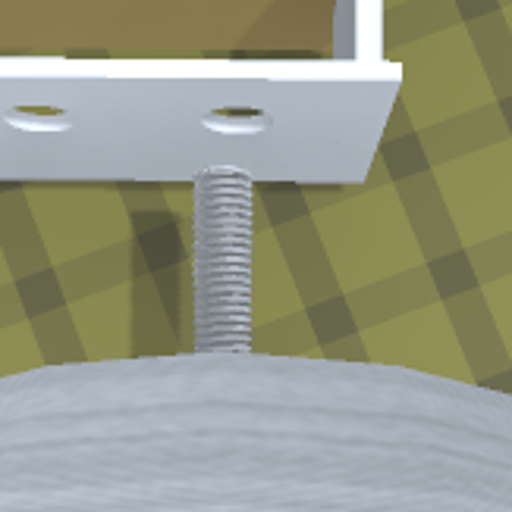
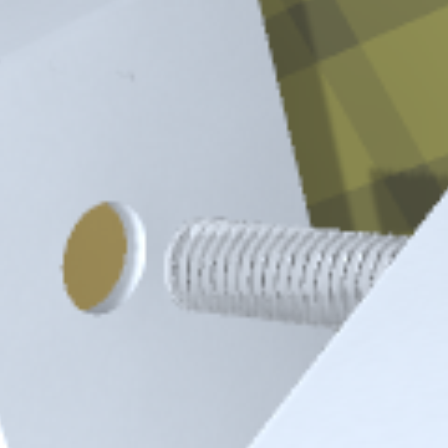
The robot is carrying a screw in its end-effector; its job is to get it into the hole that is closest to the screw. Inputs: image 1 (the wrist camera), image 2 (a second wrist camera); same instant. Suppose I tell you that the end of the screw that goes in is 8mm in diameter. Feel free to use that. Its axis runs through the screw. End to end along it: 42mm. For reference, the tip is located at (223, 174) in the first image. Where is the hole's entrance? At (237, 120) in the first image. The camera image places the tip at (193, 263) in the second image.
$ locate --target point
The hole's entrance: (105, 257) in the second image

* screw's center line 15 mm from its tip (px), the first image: (223, 286)
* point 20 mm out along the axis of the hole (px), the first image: (236, 272)
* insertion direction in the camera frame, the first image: [0.01, -0.99, 0.10]
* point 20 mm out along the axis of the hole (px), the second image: (299, 282)
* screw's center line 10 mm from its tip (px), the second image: (289, 273)
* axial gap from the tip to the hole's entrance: 6 mm
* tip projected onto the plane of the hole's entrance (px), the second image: (138, 256)
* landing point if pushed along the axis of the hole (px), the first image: (223, 129)
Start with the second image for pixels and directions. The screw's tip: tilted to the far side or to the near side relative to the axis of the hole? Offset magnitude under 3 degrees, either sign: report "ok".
ok
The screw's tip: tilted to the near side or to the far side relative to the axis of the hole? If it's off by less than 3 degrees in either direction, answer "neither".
neither
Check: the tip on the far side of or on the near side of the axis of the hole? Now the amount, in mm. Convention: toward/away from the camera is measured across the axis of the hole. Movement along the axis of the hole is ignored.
far side, 4 mm
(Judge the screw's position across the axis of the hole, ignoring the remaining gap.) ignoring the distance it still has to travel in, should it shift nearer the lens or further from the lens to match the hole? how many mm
nearer the lens, 4 mm
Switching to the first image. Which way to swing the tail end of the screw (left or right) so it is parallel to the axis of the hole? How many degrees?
left, 1 degree
